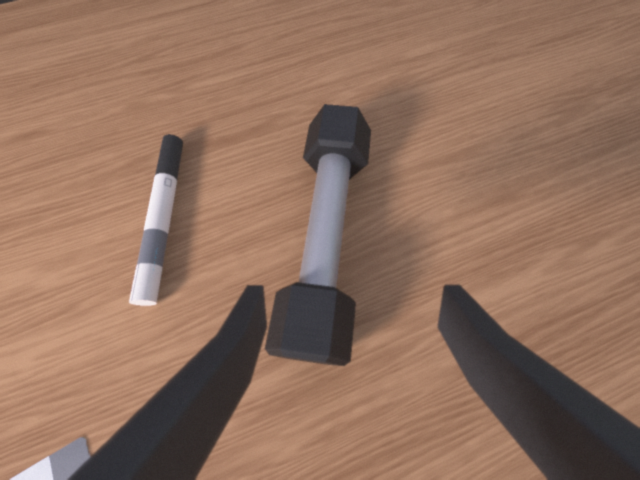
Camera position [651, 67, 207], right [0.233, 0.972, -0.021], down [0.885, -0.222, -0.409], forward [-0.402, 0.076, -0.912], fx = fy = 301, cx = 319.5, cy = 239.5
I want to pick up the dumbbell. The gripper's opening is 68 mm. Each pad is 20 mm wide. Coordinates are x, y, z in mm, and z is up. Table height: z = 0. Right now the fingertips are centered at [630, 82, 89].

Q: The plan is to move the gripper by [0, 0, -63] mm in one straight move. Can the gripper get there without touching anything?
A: No.
